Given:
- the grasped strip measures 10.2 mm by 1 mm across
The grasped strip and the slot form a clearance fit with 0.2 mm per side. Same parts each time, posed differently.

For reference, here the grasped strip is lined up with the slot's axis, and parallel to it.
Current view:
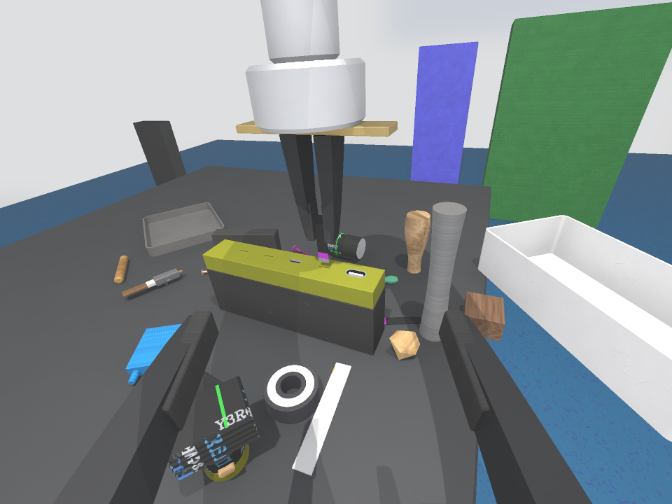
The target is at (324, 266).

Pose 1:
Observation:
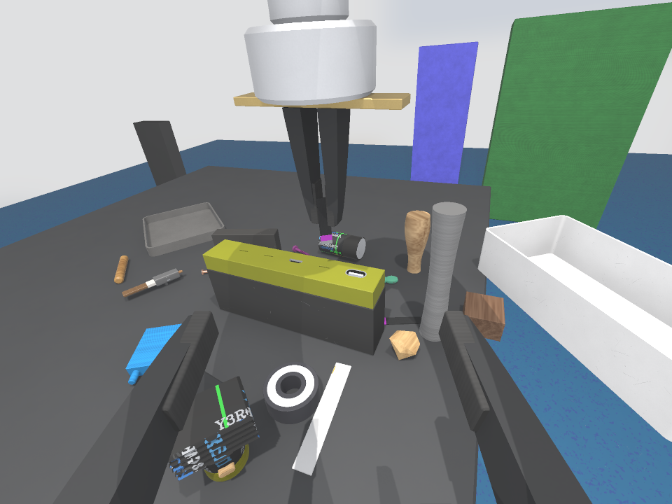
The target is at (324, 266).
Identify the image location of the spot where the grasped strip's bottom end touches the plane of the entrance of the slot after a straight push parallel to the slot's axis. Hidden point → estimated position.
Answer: (328, 266)

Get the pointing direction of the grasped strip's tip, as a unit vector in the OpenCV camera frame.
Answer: [0.05, 0.75, 0.66]

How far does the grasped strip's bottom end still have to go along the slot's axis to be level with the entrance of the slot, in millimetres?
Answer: 25.0 mm

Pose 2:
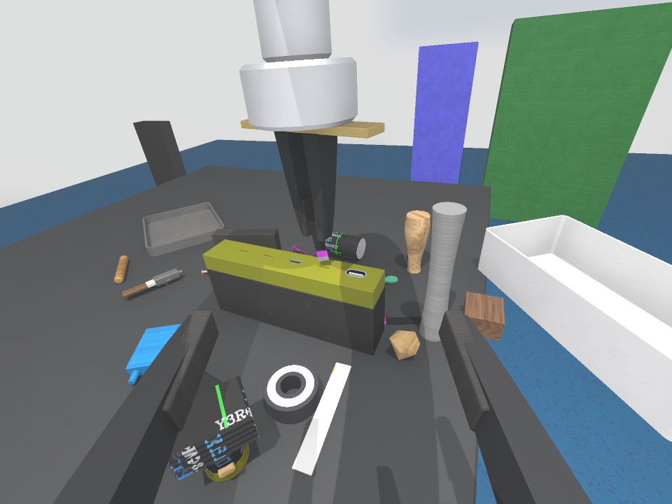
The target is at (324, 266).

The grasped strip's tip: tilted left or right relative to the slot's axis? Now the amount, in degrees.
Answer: 8.2° right

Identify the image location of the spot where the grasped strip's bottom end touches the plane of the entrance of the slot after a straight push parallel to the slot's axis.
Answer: (324, 266)

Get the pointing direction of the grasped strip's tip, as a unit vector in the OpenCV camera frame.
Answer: [0.22, 0.91, 0.36]

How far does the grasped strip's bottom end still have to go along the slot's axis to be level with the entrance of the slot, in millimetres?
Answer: 7.2 mm

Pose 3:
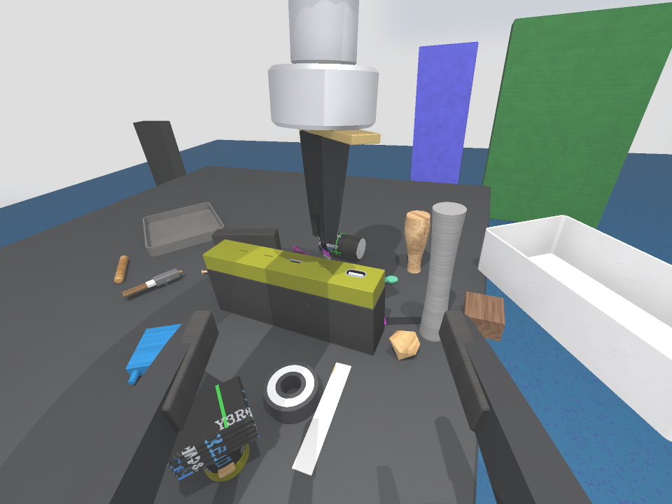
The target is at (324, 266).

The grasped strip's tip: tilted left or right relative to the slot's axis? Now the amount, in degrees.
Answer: 7.2° right

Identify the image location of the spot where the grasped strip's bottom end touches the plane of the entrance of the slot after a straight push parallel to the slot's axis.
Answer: (327, 260)

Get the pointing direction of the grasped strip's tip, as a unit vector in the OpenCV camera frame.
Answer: [0.18, 0.78, 0.59]

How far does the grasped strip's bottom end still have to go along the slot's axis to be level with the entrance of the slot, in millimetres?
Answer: 2.4 mm

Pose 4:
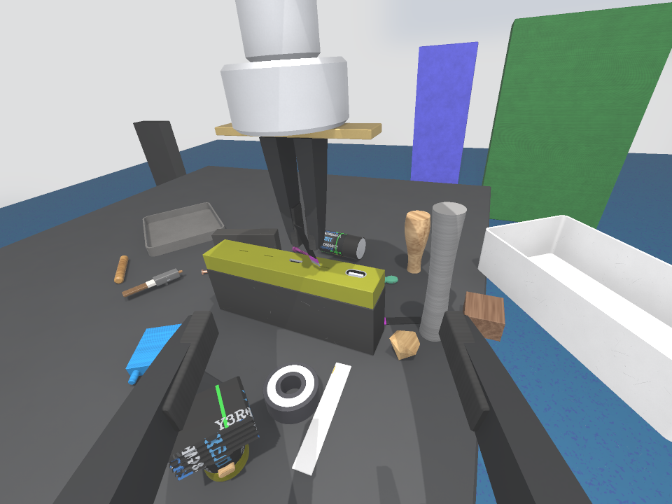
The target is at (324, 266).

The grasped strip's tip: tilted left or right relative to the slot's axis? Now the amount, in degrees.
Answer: 13.1° right

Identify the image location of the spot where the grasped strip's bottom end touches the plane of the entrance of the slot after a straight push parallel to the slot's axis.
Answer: (316, 271)

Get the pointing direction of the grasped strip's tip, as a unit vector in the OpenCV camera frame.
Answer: [0.26, 0.67, 0.70]

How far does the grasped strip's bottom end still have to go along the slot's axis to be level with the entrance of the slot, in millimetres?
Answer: 7.9 mm

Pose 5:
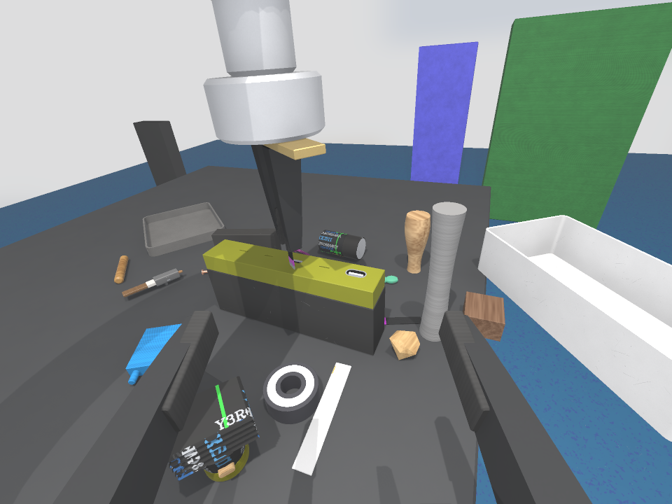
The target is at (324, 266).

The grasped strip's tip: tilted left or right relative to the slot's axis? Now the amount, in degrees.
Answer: 0.0°

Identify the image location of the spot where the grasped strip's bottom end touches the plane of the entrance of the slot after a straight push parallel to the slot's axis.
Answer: (292, 267)

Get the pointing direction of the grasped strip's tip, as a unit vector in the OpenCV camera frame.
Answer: [0.06, 0.85, 0.52]

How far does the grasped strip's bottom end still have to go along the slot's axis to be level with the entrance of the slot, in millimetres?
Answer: 0.1 mm

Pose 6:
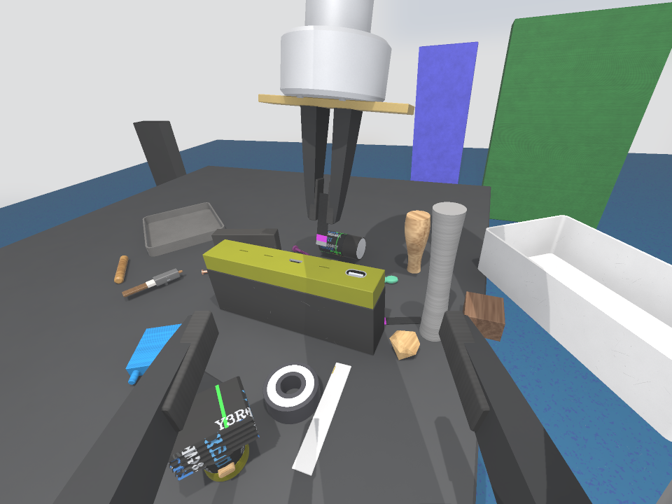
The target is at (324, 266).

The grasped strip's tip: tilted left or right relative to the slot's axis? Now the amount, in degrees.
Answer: 9.2° left

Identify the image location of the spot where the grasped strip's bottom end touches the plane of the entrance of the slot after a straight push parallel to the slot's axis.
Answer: (323, 264)

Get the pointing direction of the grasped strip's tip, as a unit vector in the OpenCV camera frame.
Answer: [-0.09, 0.92, 0.39]

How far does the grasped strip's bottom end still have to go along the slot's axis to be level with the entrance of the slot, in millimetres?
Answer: 21.3 mm

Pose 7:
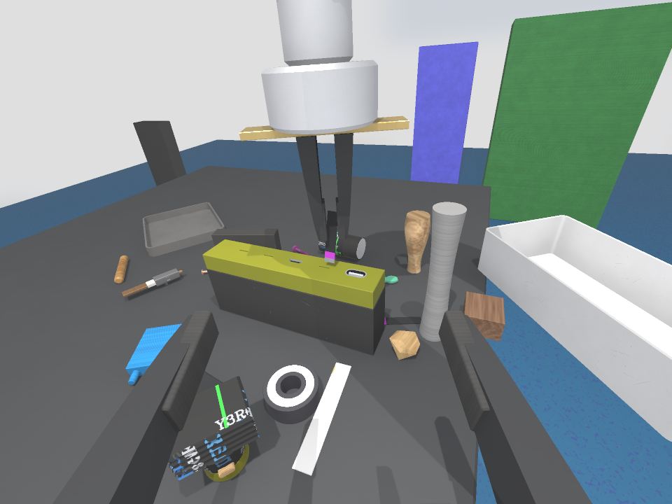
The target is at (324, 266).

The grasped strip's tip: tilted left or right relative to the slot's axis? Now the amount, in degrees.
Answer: 8.6° left

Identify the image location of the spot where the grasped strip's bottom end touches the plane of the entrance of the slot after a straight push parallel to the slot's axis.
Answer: (329, 266)

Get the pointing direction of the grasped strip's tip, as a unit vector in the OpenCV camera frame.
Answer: [-0.07, 0.95, 0.30]

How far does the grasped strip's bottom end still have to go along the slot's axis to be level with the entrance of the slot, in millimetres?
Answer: 5.2 mm
